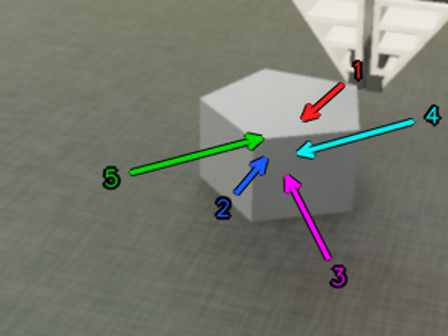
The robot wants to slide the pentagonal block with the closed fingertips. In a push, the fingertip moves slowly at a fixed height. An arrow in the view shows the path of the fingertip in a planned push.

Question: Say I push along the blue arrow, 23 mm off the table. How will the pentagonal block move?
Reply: It slides along with almost no turn.
